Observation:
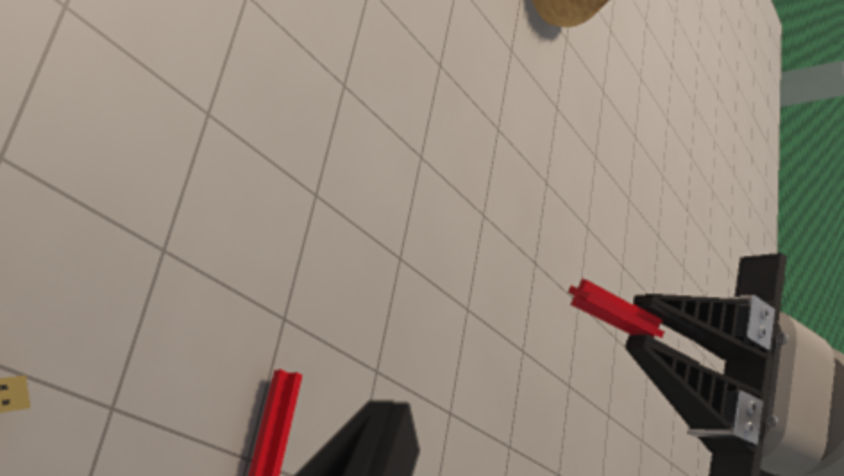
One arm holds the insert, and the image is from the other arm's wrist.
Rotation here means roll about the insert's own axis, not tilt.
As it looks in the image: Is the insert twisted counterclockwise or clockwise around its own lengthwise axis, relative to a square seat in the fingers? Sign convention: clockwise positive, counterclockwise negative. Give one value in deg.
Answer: 19

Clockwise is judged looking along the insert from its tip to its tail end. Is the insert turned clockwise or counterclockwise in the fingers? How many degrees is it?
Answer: 19° clockwise

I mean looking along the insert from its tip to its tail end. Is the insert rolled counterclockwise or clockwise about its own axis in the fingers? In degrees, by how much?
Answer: 19° clockwise
